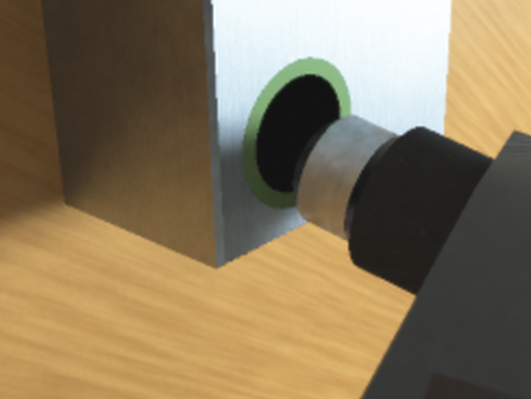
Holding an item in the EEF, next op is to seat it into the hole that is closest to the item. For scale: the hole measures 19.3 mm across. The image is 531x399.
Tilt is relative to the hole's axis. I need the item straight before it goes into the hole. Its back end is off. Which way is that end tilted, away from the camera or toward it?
Away from the camera.
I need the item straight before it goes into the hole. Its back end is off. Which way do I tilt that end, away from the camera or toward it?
Toward the camera.
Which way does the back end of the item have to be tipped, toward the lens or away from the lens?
Toward the lens
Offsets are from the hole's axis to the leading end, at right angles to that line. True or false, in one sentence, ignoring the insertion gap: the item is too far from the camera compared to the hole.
True, it is too far from the camera.
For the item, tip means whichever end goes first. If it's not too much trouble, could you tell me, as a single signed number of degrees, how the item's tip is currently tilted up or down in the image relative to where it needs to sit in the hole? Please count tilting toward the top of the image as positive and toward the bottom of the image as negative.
+5°
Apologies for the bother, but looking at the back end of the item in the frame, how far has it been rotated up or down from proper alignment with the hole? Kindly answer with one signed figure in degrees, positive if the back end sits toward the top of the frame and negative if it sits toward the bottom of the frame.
-5°
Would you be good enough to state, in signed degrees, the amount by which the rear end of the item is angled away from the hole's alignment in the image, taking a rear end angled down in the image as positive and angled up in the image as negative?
+5°
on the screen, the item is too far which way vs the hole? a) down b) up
a
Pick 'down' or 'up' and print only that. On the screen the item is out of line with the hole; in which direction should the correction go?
up
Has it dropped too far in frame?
Yes
